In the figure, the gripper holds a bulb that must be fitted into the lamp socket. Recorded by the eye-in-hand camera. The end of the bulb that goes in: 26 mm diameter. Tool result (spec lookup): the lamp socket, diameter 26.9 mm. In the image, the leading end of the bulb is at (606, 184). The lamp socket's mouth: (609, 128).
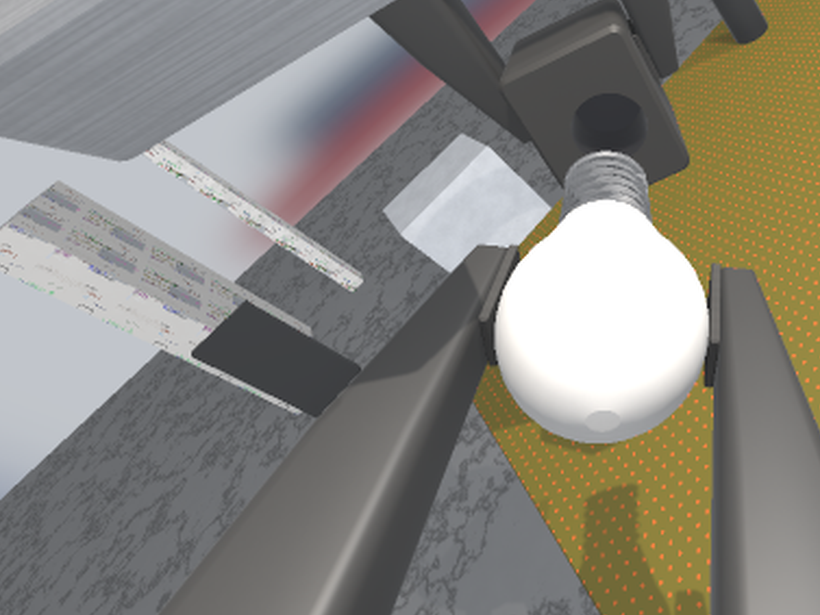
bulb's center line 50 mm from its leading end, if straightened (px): (612, 294)
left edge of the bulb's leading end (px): (567, 186)
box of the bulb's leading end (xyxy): [568, 152, 644, 214]
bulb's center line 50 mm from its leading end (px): (604, 307)
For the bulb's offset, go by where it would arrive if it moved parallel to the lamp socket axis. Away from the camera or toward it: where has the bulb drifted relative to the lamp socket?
Away from it
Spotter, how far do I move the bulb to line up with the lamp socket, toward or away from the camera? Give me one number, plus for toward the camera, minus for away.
+4.7 mm
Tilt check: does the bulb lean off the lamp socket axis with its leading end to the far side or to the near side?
near side
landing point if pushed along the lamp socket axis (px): (604, 141)
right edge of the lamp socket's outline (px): (647, 126)
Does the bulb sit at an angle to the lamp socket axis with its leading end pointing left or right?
right
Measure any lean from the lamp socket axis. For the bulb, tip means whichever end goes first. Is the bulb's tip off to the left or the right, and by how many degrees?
The right, 2°
